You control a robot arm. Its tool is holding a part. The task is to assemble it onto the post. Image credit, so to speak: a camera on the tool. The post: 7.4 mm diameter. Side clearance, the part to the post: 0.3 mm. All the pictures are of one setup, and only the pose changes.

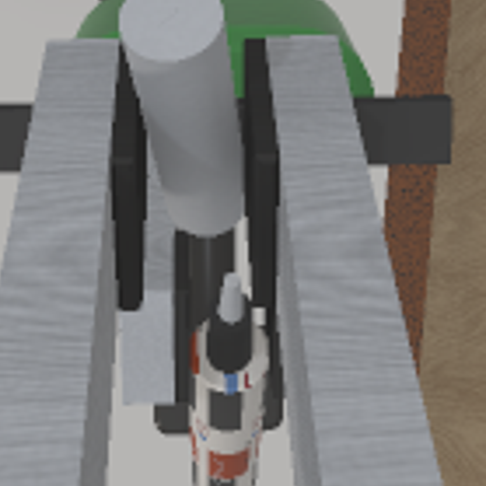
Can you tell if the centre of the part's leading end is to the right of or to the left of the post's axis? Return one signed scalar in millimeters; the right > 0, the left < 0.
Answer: -3.3
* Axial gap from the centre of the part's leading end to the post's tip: 28.2 mm

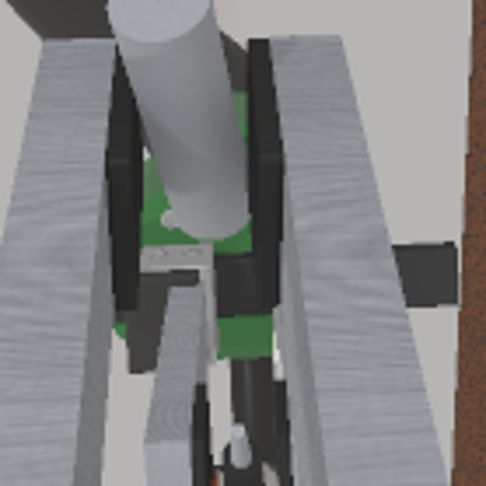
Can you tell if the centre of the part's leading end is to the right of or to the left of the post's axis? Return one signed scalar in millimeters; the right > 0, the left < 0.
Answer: 0.2
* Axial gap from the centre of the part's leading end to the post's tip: 68.6 mm

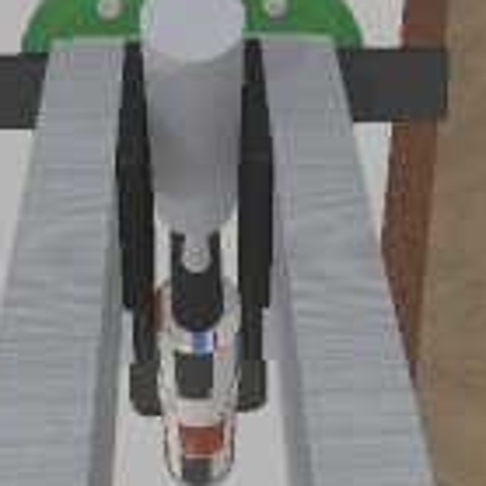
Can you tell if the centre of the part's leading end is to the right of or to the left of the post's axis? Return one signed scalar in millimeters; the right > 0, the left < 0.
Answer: 0.0
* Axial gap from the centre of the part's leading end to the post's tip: 5.8 mm

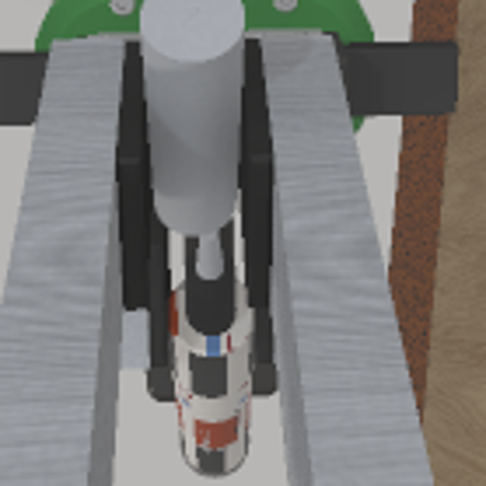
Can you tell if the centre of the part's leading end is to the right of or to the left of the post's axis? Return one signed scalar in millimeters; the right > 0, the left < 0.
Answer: -1.5
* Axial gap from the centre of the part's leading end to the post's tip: 9.9 mm

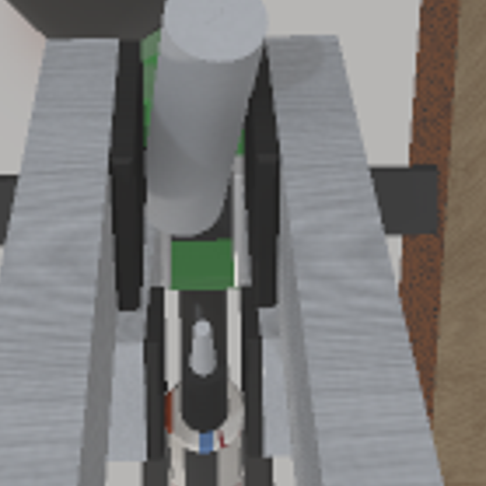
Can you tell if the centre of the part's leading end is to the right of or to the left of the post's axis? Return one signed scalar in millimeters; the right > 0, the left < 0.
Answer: -2.0
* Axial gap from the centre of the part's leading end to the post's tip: 30.4 mm

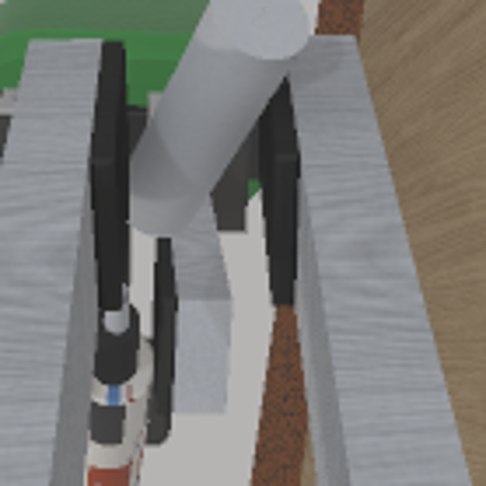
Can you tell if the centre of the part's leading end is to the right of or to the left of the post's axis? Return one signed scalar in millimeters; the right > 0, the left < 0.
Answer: 3.5
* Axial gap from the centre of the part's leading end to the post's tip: 25.5 mm

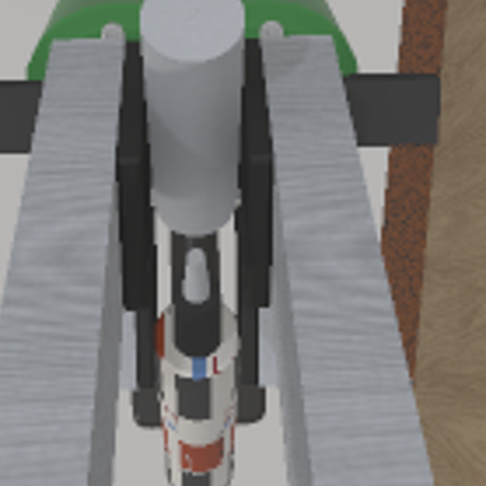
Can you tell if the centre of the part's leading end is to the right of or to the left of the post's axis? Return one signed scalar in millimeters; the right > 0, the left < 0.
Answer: 0.1
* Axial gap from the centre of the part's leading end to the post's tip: 16.1 mm

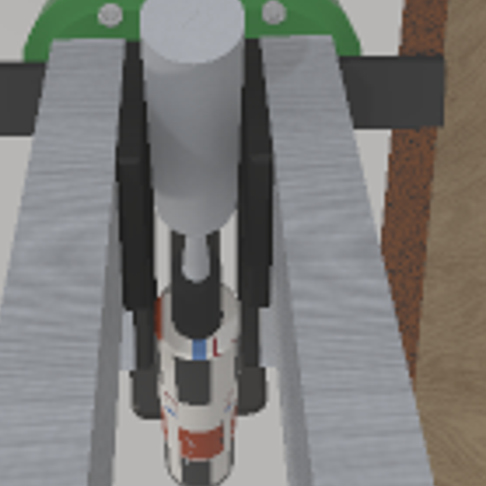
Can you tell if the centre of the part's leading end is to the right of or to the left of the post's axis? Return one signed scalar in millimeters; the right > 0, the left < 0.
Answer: 0.0
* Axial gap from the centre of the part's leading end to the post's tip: 9.2 mm
